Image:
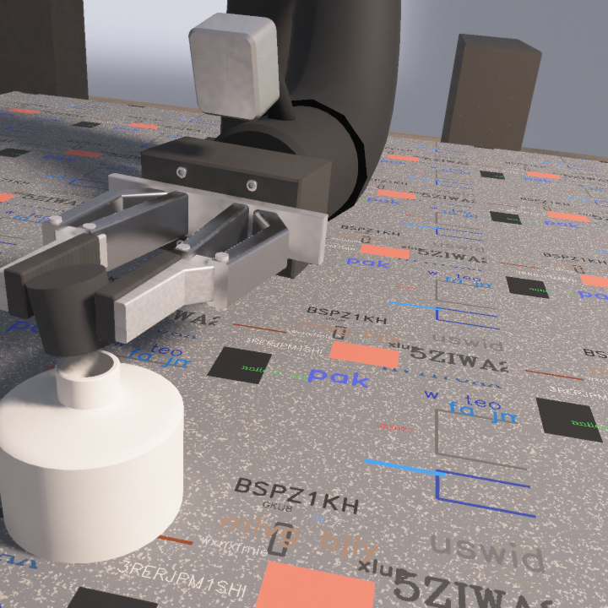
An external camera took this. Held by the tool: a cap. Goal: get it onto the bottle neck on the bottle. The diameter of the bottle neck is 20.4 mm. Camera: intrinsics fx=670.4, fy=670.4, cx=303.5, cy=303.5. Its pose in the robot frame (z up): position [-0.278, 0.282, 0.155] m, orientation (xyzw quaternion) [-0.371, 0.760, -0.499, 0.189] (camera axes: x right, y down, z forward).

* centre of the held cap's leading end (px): (83, 341)
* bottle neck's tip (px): (87, 363)
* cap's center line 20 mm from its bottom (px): (68, 283)
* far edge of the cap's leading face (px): (83, 328)
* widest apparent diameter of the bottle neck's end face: 62 px
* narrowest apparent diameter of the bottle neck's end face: 30 px
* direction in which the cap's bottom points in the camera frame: [0.12, 0.93, 0.35]
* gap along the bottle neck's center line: 8.5 mm
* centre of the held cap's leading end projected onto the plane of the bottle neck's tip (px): (84, 363)
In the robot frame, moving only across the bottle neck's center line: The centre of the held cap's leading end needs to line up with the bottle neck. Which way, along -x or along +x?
-x
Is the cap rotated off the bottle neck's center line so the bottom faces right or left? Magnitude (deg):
right, 10 deg
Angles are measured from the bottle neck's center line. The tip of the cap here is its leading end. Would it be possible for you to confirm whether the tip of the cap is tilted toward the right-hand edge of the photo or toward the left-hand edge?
It is tilted toward the right-hand edge.
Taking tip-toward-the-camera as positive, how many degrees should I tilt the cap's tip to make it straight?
-9 degrees
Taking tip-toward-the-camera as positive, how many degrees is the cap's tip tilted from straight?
9 degrees
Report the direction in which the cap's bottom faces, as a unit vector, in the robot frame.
[-0.20, -0.09, -0.97]
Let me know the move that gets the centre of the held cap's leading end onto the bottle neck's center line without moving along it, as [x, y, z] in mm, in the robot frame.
[-0.9, -0.7, 0.0]
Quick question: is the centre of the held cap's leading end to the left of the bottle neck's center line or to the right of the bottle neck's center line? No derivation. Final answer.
left
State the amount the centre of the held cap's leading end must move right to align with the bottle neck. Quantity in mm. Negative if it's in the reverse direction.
1.0
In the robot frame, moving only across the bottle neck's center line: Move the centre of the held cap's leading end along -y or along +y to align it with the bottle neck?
-y
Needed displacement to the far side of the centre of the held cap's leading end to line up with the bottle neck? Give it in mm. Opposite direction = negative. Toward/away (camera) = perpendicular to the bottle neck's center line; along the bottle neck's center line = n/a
-0.6
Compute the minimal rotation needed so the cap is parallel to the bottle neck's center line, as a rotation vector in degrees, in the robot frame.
[5, -12, 0]
